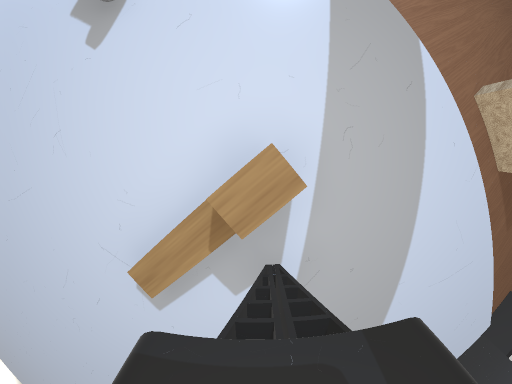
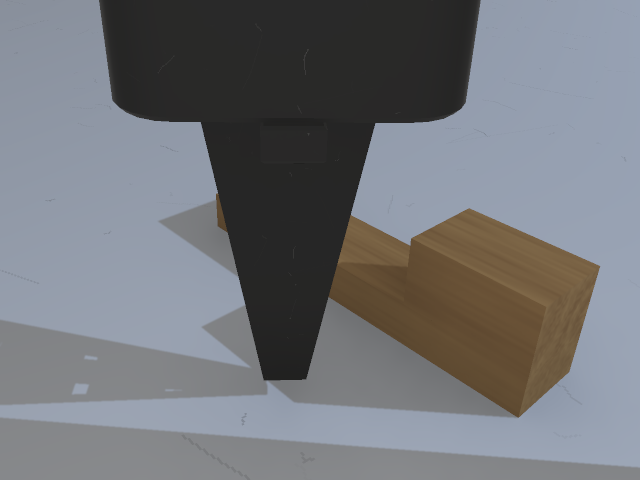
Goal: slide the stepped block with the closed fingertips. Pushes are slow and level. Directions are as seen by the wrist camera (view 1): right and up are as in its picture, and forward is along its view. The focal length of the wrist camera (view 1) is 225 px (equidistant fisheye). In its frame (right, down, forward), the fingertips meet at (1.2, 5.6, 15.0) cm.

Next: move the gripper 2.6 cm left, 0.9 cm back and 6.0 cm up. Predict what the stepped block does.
It slides, and turns counterclockwise by about 25° (seen from above).

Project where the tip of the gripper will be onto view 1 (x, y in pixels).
(232, 184)

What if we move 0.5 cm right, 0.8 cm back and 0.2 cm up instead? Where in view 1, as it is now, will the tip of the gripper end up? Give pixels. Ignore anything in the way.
(281, 272)
